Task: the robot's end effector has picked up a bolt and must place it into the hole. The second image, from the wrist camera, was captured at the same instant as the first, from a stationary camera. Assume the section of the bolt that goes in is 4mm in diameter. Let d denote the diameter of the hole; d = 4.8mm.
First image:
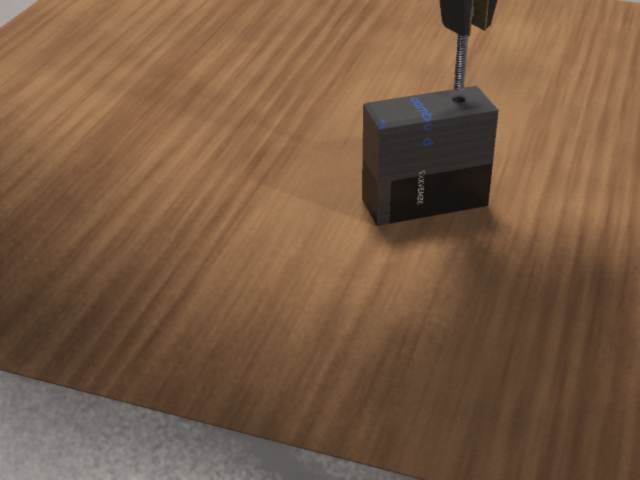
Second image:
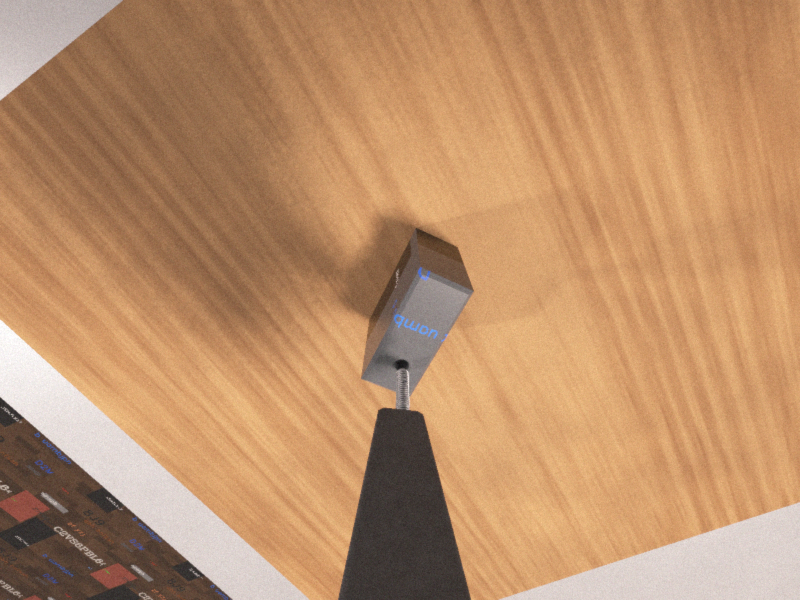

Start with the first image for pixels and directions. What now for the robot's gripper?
It's lined up and straight, so push it straight in.
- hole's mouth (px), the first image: (458, 98)
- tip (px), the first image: (458, 88)
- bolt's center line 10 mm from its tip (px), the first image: (460, 63)
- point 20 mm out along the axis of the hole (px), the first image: (462, 47)
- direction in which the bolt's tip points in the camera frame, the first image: [0.02, 0.80, 0.60]
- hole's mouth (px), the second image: (401, 366)
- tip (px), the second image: (402, 373)
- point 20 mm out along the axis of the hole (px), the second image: (401, 407)
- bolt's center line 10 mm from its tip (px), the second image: (402, 393)
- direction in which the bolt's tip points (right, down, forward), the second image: [0.00, -0.43, 0.90]
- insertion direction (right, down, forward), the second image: [0.00, -0.43, 0.90]
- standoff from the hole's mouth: 4.0 mm
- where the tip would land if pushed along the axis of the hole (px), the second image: (402, 366)
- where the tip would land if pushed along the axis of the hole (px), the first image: (457, 98)
